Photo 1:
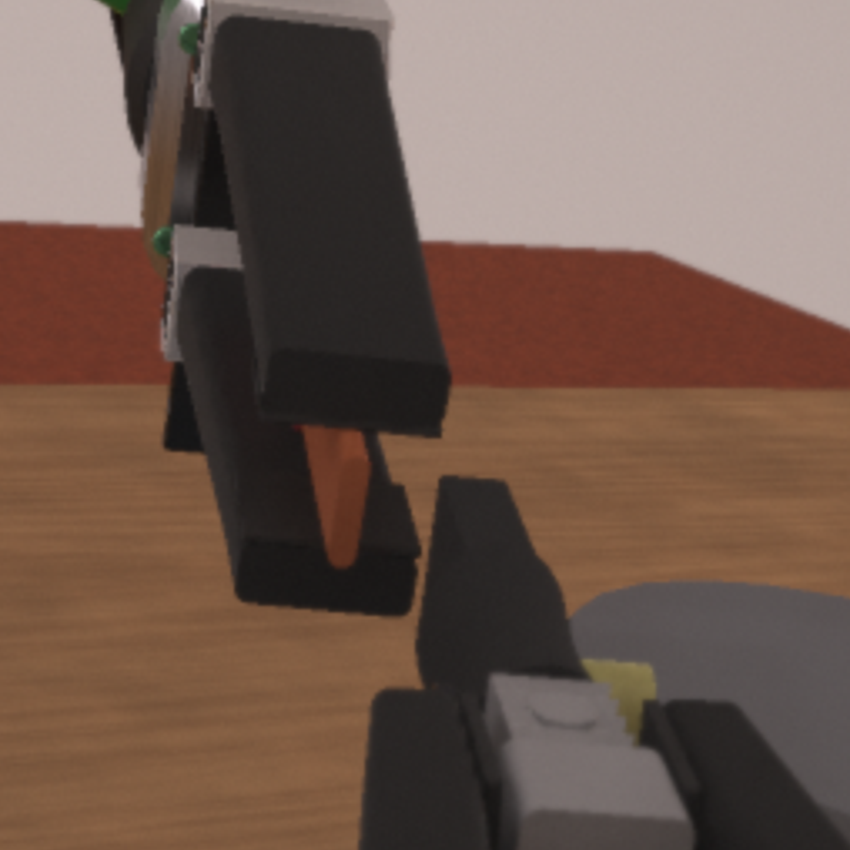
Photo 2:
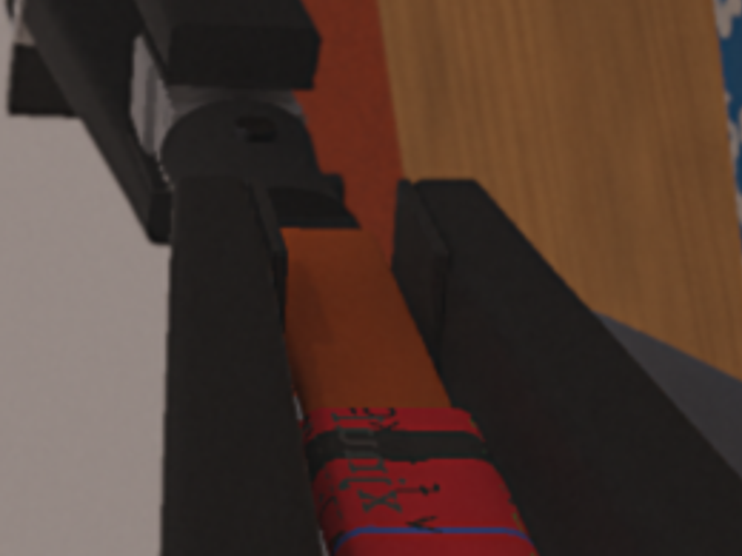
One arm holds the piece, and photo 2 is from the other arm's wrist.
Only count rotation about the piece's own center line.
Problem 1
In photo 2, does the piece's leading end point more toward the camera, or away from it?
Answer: toward
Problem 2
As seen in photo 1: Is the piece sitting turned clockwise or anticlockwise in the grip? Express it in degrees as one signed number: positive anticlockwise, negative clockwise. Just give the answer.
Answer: -3
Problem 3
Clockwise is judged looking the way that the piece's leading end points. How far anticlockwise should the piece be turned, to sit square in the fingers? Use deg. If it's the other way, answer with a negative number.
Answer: +3
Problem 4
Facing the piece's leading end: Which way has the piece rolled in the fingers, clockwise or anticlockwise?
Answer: anticlockwise
